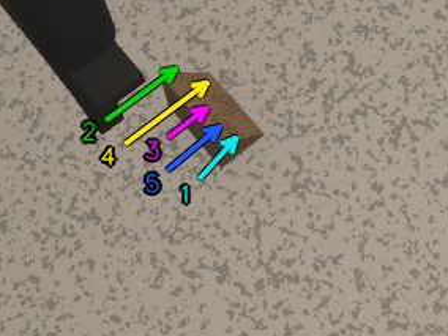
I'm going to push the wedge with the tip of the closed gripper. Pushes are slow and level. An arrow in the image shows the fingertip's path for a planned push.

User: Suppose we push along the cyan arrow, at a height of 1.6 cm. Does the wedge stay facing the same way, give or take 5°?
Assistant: No
